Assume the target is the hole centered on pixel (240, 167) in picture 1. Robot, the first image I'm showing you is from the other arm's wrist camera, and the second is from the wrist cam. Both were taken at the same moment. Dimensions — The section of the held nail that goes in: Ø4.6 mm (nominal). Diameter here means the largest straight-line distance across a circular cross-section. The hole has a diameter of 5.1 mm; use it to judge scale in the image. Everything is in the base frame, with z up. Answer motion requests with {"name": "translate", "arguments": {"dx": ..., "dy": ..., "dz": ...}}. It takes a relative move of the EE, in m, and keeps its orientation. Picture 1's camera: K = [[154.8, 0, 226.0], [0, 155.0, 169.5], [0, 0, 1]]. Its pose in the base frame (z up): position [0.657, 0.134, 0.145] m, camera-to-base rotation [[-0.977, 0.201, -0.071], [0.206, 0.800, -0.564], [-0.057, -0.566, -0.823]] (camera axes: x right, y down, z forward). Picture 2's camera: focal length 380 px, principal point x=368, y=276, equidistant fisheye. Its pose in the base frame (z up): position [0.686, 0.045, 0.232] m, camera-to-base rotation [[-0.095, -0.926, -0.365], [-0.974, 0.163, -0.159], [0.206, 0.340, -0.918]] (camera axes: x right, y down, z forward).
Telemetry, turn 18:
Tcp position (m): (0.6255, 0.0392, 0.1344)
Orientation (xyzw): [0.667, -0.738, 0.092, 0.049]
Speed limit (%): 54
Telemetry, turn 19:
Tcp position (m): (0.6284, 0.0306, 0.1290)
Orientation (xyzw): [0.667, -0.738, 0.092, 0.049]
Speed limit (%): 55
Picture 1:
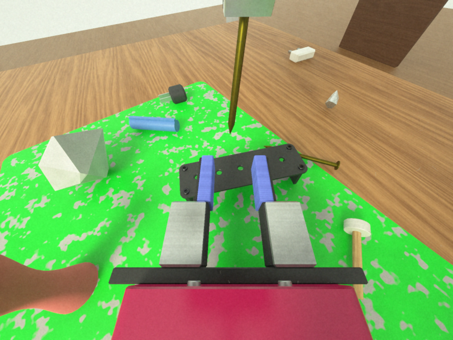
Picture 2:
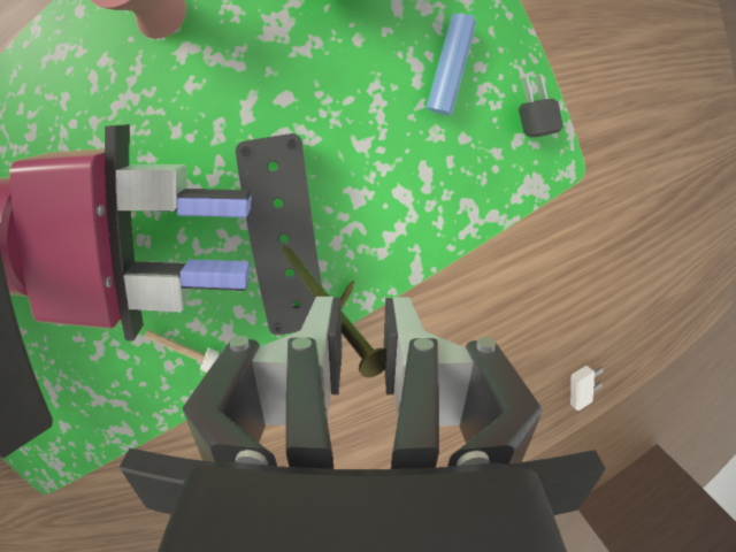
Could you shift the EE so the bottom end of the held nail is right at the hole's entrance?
{"name": "translate", "arguments": {"dx": -0.0081, "dy": 0.0009, "dz": -0.0424}}
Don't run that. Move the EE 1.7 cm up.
{"name": "translate", "arguments": {"dx": 0.0000, "dy": 0.0000, "dz": 0.0170}}
